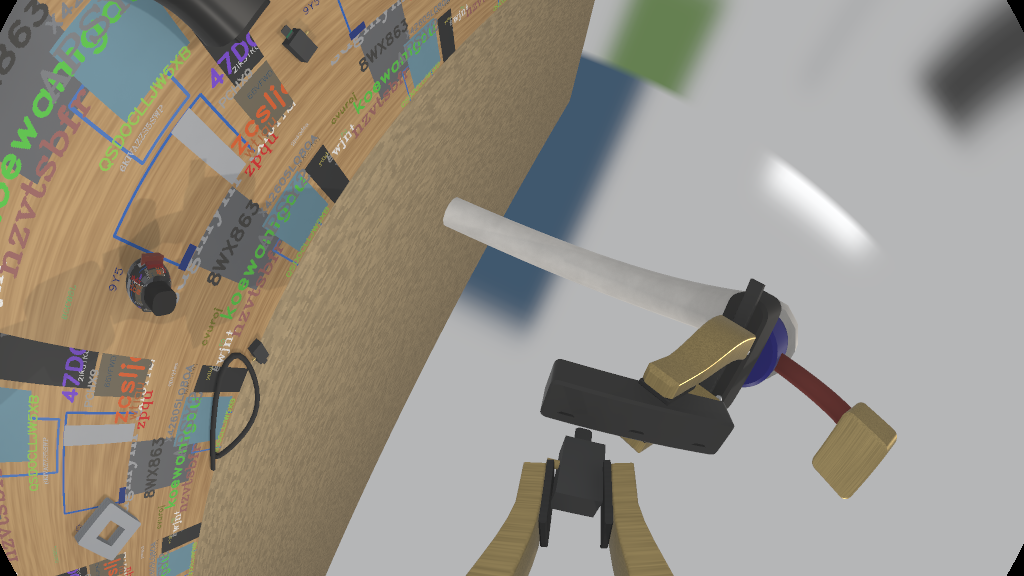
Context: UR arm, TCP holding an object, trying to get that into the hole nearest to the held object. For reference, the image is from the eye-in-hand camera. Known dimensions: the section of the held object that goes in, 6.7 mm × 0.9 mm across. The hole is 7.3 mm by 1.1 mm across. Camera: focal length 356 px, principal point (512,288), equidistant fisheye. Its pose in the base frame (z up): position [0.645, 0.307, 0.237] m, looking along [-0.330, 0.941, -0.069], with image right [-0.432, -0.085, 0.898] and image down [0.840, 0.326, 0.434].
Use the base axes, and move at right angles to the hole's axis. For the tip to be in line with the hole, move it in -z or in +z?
-z

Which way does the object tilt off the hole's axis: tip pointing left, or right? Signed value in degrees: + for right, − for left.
2

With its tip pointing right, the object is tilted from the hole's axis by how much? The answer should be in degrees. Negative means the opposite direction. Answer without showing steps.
2

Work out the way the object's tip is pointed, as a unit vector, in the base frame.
[-0.67, 0.74, 0.00]

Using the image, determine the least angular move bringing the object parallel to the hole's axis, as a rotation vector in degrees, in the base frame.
[-2, -2, 0]

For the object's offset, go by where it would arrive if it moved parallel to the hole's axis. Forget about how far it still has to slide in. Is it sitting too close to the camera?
No

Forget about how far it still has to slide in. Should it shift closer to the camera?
Yes

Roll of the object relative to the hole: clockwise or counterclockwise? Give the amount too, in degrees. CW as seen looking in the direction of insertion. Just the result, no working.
Counterclockwise, 3°

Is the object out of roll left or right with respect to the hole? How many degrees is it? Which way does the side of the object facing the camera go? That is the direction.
Left, 3°

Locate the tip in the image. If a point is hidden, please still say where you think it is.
(584,429)

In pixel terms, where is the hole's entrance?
(566,414)

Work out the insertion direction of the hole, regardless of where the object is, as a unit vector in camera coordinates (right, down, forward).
[0.19, -0.33, 0.92]

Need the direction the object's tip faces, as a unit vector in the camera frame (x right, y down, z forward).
[0.23, -0.32, 0.92]

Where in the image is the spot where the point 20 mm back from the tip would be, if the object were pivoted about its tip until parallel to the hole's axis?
(582,467)

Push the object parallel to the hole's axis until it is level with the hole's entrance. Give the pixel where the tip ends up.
(584,427)
